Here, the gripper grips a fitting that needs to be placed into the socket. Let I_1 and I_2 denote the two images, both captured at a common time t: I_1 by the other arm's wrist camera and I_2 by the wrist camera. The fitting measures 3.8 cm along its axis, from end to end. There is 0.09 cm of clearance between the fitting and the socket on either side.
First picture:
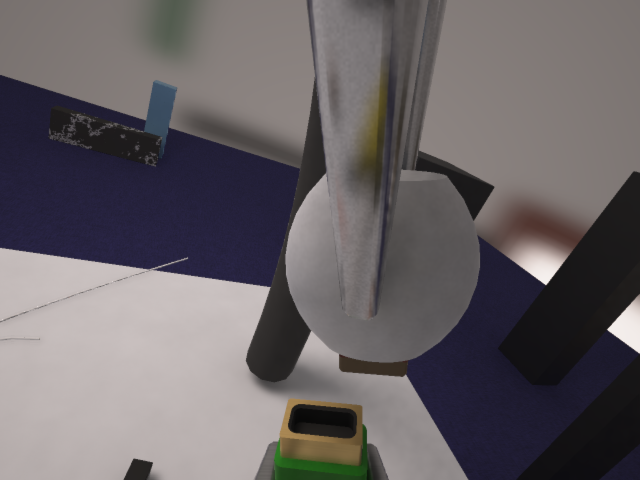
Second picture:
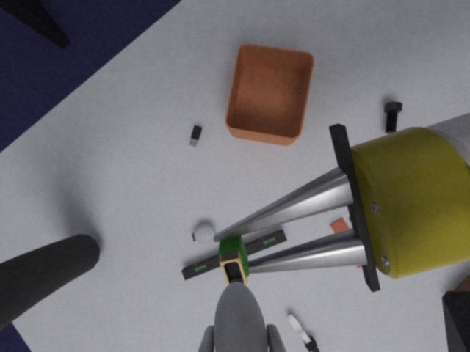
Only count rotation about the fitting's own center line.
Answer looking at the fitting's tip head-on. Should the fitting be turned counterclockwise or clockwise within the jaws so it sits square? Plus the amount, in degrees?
13° counterclockwise
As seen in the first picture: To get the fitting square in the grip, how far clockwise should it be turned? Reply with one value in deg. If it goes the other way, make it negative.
13
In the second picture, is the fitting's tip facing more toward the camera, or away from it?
away
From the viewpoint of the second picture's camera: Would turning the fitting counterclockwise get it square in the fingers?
no
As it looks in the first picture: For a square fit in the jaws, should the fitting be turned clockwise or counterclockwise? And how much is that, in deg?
13° clockwise
